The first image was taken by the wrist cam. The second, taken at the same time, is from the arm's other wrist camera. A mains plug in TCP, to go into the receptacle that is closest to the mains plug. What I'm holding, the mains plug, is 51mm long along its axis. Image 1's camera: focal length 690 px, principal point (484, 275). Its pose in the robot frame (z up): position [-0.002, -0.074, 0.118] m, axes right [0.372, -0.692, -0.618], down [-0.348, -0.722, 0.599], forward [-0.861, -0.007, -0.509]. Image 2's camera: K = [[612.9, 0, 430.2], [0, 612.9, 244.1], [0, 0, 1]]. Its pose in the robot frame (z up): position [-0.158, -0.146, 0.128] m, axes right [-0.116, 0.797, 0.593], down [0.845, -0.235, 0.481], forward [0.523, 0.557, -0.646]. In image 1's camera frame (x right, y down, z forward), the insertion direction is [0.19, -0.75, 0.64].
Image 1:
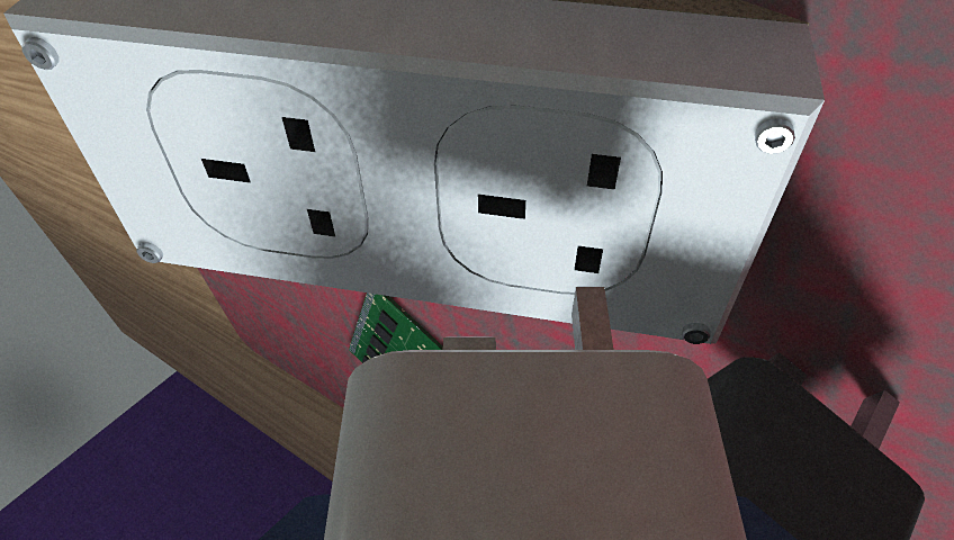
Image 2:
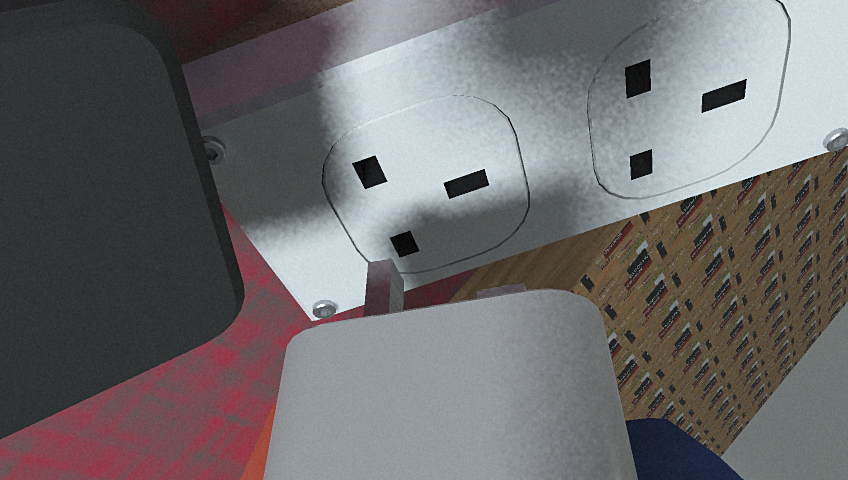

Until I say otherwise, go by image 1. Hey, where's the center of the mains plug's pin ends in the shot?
(518, 342)

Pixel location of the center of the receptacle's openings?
(542, 212)

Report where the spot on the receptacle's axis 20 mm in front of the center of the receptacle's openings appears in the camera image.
(526, 297)

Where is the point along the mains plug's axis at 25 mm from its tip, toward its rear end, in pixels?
(524, 498)

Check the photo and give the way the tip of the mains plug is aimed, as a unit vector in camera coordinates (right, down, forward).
[0.00, -0.76, 0.65]

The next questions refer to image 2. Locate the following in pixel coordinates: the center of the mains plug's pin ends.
(459, 298)

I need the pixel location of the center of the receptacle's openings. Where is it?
(431, 196)

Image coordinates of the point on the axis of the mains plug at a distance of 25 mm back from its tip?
(464, 438)

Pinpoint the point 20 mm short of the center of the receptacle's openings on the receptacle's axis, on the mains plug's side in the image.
(451, 267)

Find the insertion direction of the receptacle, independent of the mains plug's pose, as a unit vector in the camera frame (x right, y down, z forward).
[-0.18, -0.71, 0.68]

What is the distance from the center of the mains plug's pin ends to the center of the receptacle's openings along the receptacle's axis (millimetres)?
28.3 mm

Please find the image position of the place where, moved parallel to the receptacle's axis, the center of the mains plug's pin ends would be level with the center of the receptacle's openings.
(430, 192)

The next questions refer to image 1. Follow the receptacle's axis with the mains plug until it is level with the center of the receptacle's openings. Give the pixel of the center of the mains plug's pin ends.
(542, 216)

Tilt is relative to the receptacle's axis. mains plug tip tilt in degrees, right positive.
-11

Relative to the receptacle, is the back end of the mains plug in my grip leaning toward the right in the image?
Yes

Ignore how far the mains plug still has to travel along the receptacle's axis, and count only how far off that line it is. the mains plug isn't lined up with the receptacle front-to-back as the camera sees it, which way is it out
back, away from the camera

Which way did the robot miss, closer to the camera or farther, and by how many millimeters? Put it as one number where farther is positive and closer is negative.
+1.1 mm

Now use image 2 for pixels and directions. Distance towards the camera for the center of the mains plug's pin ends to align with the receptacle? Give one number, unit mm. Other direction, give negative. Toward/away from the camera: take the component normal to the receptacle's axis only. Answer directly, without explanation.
-1.1

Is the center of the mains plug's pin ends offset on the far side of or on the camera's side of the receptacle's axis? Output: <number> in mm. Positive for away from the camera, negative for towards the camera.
-1.1
